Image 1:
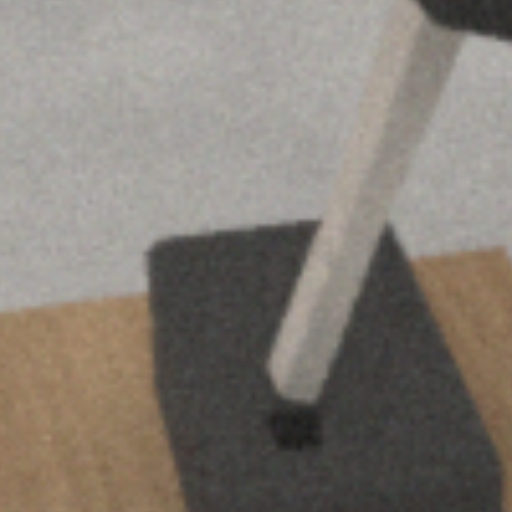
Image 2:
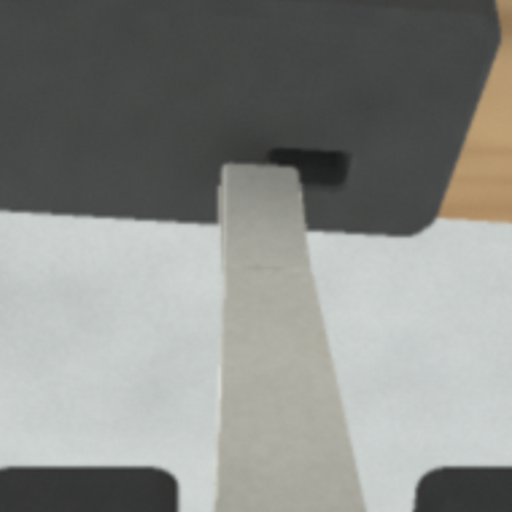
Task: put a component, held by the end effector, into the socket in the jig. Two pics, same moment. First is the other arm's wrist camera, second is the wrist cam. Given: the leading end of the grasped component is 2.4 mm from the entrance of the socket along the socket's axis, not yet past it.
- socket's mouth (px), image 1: (297, 427)
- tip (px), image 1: (292, 383)
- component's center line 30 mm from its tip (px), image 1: (389, 124)
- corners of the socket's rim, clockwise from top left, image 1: (267, 411), (313, 404), (327, 443), (279, 450)
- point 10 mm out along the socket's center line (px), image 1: (293, 342)
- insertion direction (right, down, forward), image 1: [-0.04, 0.90, 0.44]
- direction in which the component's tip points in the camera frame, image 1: [-0.36, 0.88, 0.29]
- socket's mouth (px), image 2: (308, 170)
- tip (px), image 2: (258, 185)
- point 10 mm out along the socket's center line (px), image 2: (312, 262)
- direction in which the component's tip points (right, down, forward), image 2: [0.00, -0.53, 0.84]
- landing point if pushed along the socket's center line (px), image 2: (258, 164)
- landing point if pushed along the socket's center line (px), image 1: (292, 403)
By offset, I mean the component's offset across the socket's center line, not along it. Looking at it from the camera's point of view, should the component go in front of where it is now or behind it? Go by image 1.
front
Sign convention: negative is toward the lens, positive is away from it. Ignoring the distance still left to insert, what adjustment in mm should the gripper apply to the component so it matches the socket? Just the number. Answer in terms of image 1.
-4.5
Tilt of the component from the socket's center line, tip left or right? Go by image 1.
left
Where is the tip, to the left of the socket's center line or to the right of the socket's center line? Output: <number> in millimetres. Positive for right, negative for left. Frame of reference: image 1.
-0.3
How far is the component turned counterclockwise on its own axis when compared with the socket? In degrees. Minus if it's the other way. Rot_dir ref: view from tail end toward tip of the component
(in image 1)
1
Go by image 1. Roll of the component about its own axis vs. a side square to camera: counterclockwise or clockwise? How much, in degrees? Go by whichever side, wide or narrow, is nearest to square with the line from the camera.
Hard to tell from this view: probably between 10° counterclockwise and 43° counterclockwise. A closer look or another angle would help.
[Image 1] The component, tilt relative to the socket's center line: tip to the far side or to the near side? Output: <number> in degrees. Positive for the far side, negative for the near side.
-4
